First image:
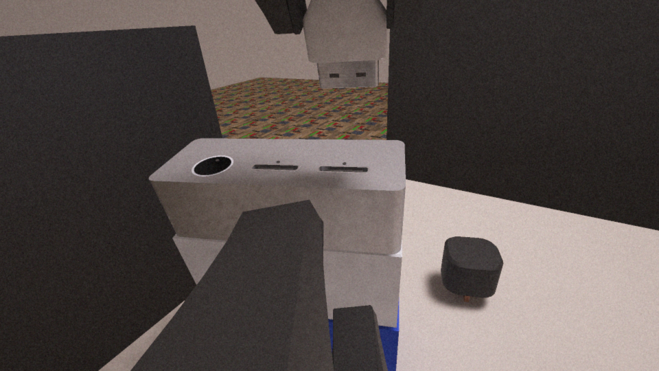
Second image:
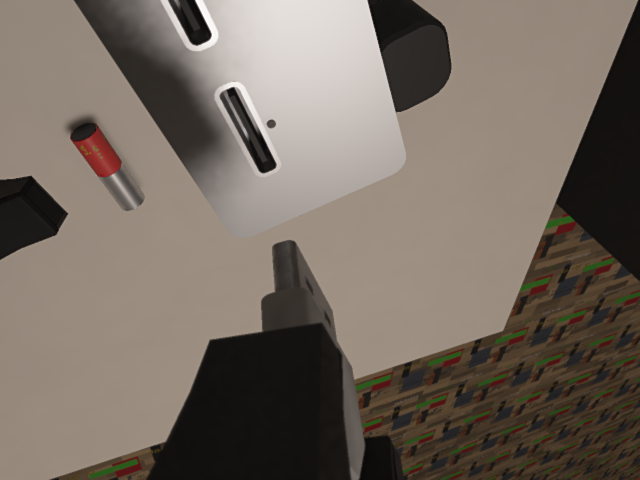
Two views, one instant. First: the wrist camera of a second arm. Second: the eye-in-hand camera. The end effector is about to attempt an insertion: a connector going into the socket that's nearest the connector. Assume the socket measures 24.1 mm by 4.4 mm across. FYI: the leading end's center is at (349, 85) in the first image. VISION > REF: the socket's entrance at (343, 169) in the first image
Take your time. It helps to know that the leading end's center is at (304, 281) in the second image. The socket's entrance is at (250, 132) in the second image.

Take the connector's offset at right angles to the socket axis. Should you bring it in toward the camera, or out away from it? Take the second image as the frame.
In toward the camera

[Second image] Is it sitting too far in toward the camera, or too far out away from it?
Too far out away from it

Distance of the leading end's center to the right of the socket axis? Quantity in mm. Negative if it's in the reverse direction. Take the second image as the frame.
0.5
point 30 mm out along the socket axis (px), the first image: (339, 109)
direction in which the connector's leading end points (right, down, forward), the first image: [0.12, 0.71, 0.70]
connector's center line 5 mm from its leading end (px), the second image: (307, 304)
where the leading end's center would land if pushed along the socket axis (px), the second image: (258, 148)
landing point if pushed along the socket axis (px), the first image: (352, 169)

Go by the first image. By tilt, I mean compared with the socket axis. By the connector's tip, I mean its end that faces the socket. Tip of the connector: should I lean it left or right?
Left.

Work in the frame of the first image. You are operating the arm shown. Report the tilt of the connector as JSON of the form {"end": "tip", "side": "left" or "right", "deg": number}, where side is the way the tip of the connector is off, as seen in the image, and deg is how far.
{"end": "tip", "side": "right", "deg": 1.8}
